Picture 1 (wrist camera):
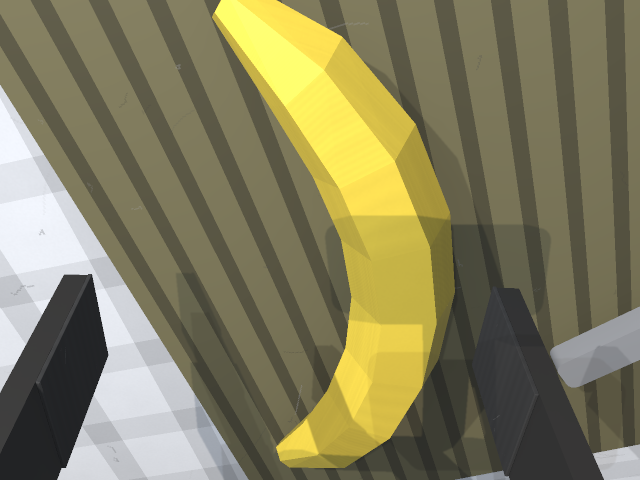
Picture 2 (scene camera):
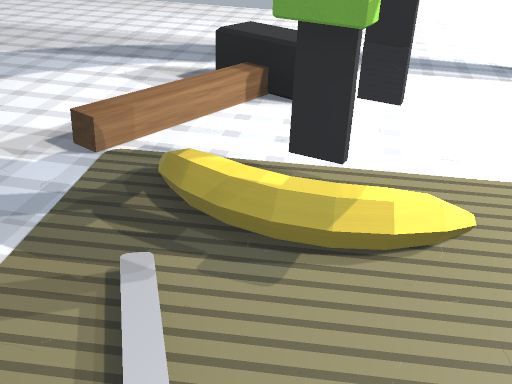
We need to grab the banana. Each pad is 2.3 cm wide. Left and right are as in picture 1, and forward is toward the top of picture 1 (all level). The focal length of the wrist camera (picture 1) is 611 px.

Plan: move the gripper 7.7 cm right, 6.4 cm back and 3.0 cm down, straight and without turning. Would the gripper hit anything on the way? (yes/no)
yes
